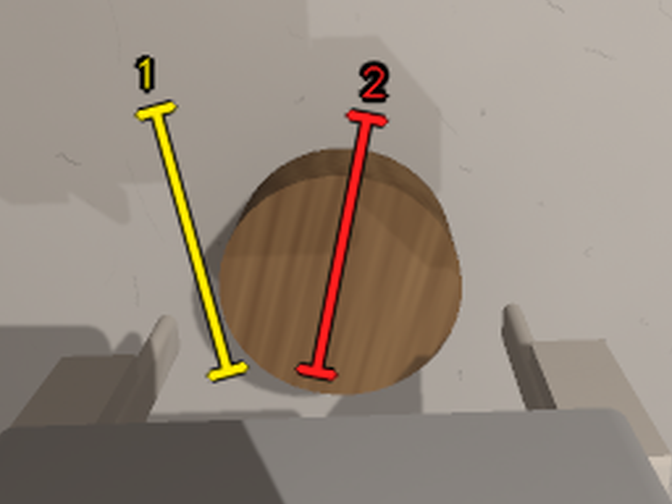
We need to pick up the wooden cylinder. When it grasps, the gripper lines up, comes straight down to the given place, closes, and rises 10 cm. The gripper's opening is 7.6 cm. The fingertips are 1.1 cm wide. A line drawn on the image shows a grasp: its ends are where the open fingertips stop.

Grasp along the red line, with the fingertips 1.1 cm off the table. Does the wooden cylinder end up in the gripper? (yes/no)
yes
